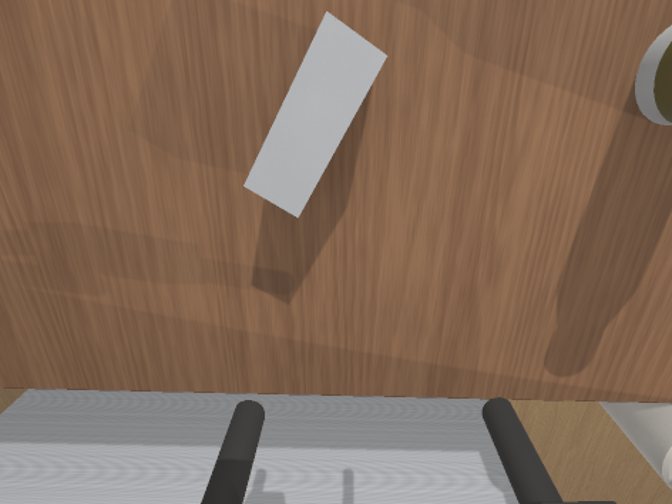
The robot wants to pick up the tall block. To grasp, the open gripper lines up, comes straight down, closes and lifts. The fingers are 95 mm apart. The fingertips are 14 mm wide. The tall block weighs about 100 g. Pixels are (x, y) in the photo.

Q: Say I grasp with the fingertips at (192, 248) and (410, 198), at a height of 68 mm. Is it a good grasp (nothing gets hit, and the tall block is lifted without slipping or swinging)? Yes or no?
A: No
